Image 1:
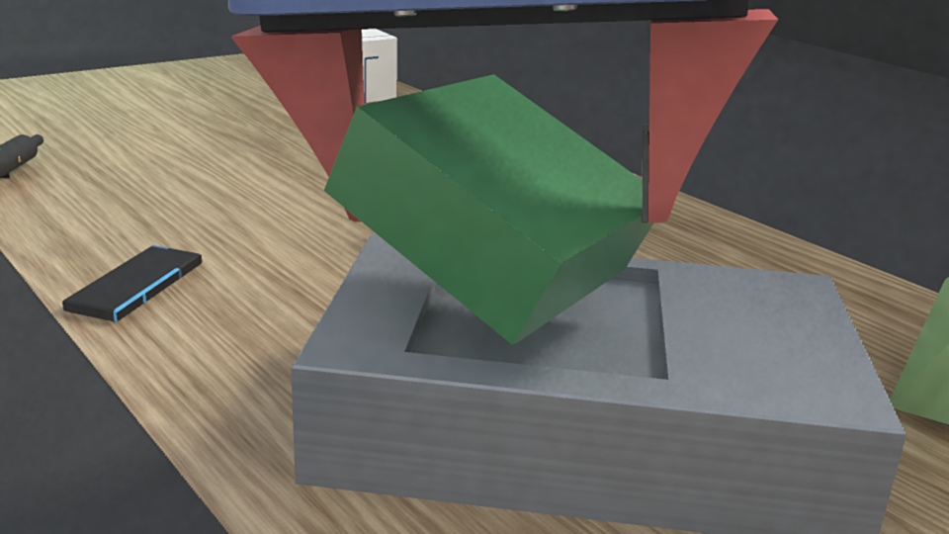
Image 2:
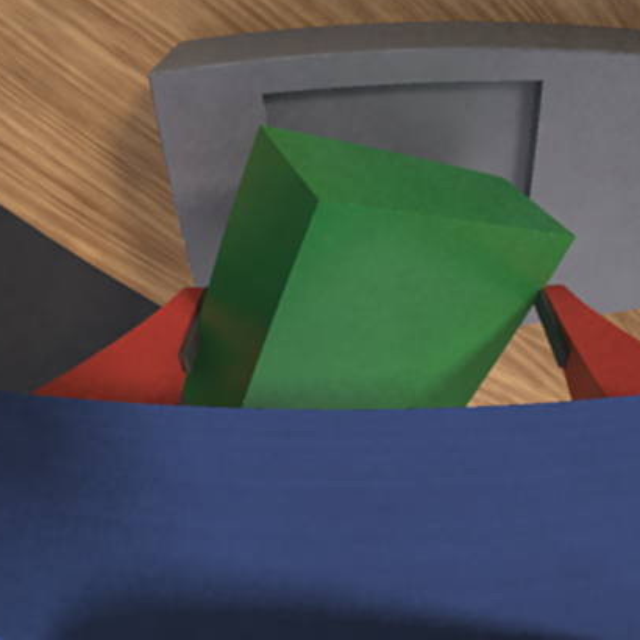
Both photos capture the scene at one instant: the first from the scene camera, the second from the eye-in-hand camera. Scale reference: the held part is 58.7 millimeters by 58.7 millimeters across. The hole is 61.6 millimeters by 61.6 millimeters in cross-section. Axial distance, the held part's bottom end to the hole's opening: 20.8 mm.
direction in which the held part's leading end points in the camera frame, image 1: [-0.39, 0.75, 0.53]
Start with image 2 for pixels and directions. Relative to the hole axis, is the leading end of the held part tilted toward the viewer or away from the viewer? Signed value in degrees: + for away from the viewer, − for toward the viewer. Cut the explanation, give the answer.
-11
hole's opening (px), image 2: [407, 208]
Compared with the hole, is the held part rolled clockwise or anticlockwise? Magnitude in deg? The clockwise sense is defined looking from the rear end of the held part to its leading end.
26° clockwise
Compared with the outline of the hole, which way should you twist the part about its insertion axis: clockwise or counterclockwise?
Twist it counterclockwise.
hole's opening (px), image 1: [543, 306]
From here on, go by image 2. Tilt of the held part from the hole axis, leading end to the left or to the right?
left
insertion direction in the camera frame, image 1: [-0.05, 0.91, 0.42]
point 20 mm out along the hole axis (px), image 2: [422, 255]
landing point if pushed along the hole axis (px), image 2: [339, 228]
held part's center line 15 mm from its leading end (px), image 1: [507, 184]
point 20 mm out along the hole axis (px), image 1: [549, 236]
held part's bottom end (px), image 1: [483, 232]
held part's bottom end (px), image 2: [345, 279]
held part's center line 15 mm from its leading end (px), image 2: [380, 327]
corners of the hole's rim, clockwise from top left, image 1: [445, 249], [658, 269], [668, 379], [404, 351]
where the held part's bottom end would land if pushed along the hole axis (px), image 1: [479, 306]
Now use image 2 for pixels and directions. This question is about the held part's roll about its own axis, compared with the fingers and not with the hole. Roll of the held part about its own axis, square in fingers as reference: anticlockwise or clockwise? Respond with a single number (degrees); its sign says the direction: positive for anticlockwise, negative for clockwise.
-26
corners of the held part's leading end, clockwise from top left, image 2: [259, 124], [502, 177], [397, 369], [182, 387]
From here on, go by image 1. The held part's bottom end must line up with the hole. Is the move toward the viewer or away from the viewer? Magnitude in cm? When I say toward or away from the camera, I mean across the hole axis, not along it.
0.26 cm away
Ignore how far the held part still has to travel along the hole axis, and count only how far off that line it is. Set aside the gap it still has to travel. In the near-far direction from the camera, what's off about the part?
It's too near the camera.
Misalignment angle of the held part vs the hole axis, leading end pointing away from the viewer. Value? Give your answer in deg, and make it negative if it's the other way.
9
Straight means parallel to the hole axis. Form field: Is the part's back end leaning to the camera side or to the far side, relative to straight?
The back end leans 9° to the camera side.
